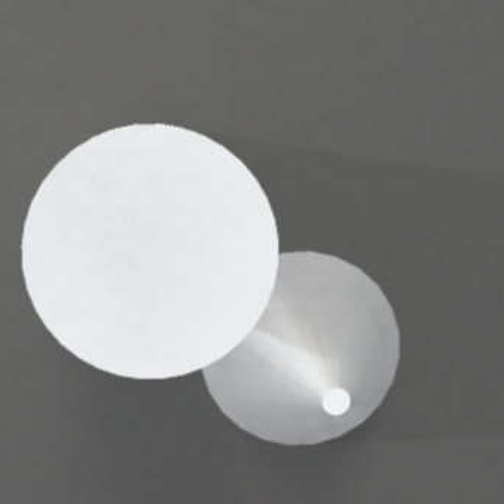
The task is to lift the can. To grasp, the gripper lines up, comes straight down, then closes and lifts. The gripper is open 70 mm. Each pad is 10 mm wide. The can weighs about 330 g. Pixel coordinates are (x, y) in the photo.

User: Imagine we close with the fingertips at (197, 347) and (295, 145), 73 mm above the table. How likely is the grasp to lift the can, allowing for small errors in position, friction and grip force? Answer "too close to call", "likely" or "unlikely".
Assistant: too close to call
